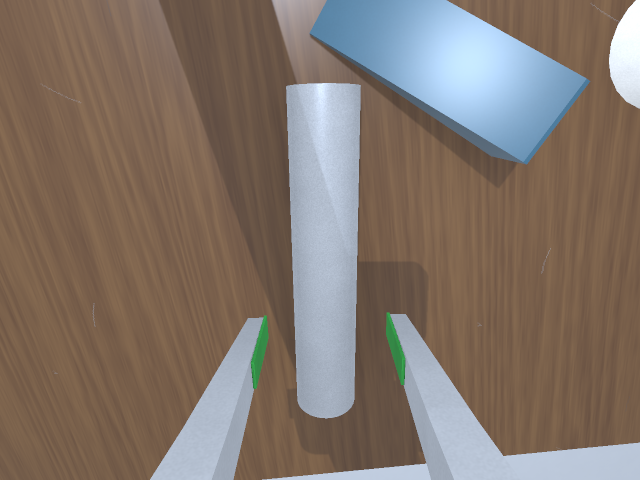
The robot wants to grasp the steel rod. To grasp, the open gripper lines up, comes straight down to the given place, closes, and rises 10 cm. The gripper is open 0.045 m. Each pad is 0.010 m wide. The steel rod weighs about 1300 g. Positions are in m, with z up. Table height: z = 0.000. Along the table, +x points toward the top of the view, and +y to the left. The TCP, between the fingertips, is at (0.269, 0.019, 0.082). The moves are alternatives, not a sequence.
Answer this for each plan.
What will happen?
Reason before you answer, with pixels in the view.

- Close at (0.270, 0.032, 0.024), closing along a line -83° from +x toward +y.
Open fingertips: (259, 270) and (343, 260)
Their height above the table: 0.024 m
Way in: a finger hits the steel rod at (344, 257).
Answer: A finger hits the steel rod on the way in.

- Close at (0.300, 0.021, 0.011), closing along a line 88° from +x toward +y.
Open fingertips: (279, 204) and (364, 206)
Their height above the table: 0.011 m
Way in: clear.
The fingers overlap it by 0.024 m from their tips.
Width at the pads: 0.035 m
Once gripped, the pads press on it head-on.
Weight: about 1300 g
Center of mass: (324, 262), 0.030 m horizontally from the middle of where it's gripped
That's more twist than the pads can resist.
Answer: It swings in the fingers, since they grip too far from its center of mass.
